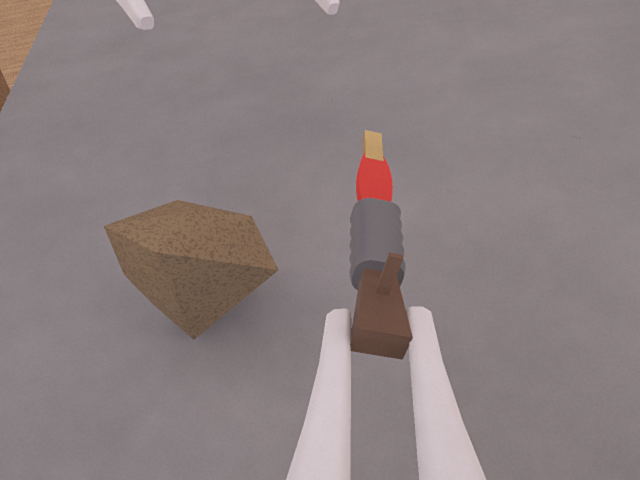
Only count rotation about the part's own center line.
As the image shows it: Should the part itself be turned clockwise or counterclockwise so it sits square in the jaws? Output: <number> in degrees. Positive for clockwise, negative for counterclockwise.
-17
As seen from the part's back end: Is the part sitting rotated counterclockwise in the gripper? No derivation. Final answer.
No
